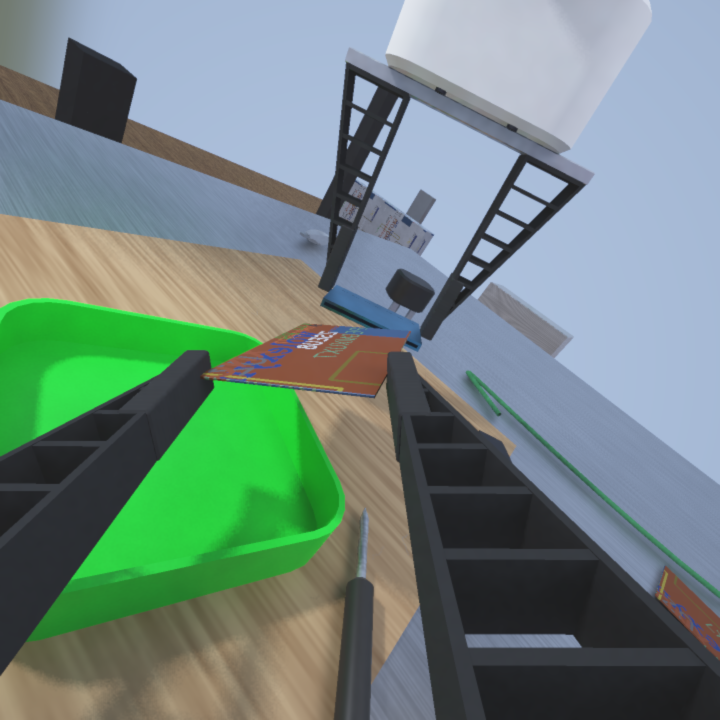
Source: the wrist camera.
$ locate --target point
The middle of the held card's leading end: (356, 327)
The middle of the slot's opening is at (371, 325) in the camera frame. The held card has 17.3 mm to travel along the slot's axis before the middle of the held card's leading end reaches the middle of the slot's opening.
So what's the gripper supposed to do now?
Swing the held card's rear end 9 deg right, pivoting on its tip. Turn it 24 deg clockwise, as seen from its rear end. Move the held card 7 mm right and 1 mm farther from the camera. Then slide it straight in.
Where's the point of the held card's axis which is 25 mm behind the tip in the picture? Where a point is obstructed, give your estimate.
(341, 339)
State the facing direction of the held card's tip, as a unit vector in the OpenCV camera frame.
[0.24, -0.27, 0.93]
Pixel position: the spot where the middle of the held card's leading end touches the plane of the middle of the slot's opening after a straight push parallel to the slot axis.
(359, 319)
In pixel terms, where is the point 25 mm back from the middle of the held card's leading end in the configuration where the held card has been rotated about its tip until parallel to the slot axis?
(349, 343)
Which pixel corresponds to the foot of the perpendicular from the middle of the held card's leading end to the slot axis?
(368, 334)
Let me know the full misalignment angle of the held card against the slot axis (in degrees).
9
